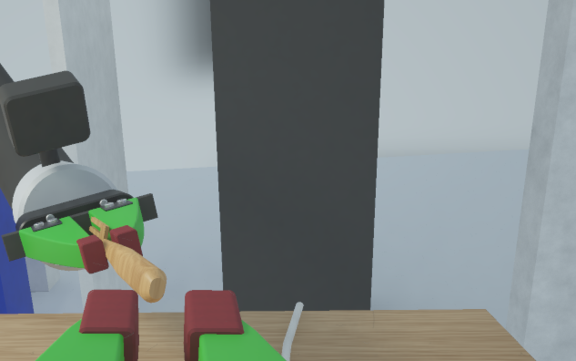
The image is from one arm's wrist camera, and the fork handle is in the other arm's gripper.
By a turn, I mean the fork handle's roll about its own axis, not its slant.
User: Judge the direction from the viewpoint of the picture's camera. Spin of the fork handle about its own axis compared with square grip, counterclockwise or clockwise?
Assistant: Clockwise
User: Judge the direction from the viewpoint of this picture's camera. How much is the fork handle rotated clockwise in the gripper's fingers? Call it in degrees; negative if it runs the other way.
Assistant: 25
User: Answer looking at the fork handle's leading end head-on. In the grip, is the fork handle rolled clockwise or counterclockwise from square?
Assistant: Clockwise
